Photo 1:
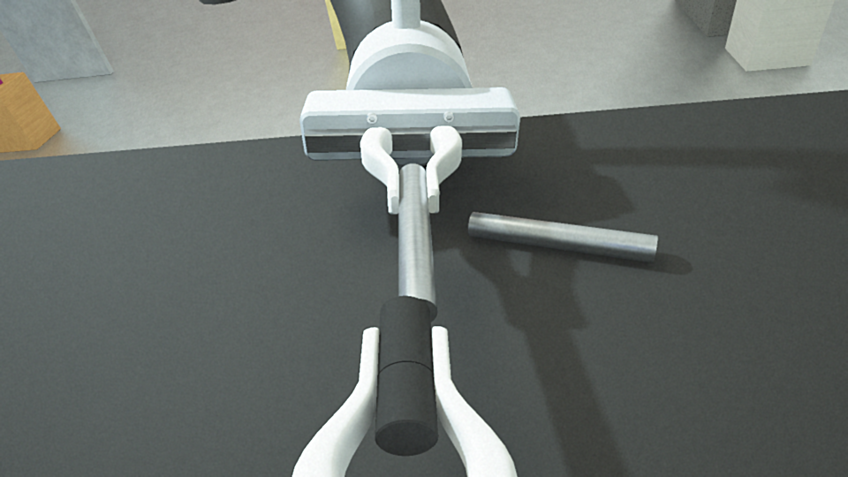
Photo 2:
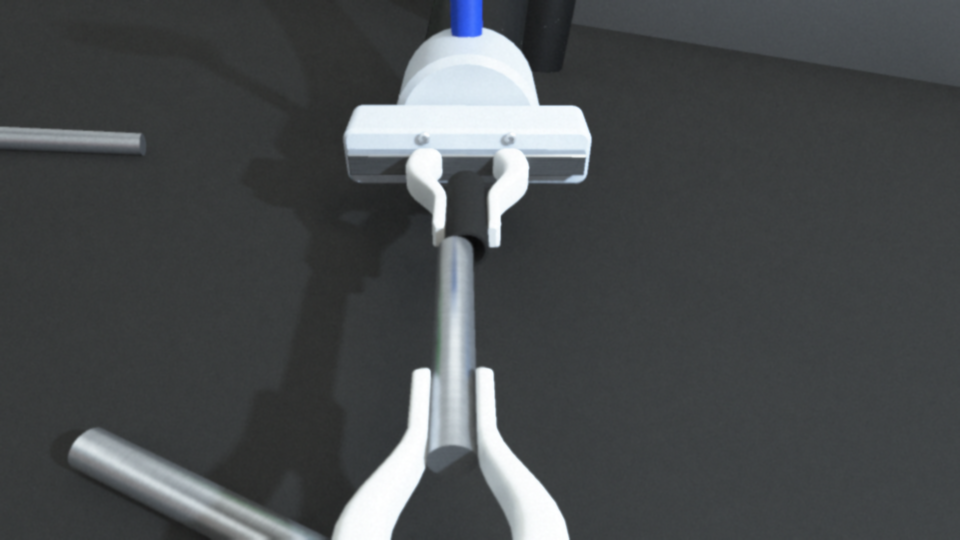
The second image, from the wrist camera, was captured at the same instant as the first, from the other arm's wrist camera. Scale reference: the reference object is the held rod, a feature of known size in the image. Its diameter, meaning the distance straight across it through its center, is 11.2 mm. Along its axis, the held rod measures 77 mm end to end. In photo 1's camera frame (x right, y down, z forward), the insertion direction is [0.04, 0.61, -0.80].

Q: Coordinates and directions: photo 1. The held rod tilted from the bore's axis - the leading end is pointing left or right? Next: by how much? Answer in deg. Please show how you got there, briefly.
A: Leading end at (418, 312)
50 mm back along its center line: (414, 213)
If it were straight, that would be at (414, 213)
The difference has a component of 0.0 px right
At about 2.75 px/mm, that's 0.0 / 2.75 = 0.0 mm
Its rear end leans asin(0.0 / 50) = 0° that way
Answer: 0 deg

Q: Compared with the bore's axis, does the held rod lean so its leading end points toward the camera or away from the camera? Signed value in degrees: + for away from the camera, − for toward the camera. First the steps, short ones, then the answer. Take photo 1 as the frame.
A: Leading end at (418, 312)
50 mm back along its center line: (414, 213)
If it were straight, that would be at (414, 213)
The difference has a component of 0.0 px toward the camera
At about 2.27 px/mm, that's 0.0 / 2.27 = 0.0 mm
Its rear end leans asin(0.0 / 50) = 0° that way
Answer: 0
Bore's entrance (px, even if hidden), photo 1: (405, 312)
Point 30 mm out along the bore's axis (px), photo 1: (404, 248)
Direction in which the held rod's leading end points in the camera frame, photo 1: [0.04, 0.61, -0.80]
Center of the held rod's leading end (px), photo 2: (455, 251)
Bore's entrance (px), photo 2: (466, 250)
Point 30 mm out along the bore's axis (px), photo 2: (467, 313)
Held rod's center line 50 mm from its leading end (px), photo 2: (453, 367)
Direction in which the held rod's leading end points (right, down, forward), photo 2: [-0.02, -0.61, 0.79]
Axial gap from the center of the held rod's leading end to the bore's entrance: 0.2 mm
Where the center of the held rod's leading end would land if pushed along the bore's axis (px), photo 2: (455, 250)
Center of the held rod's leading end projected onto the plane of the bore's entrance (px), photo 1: (418, 313)
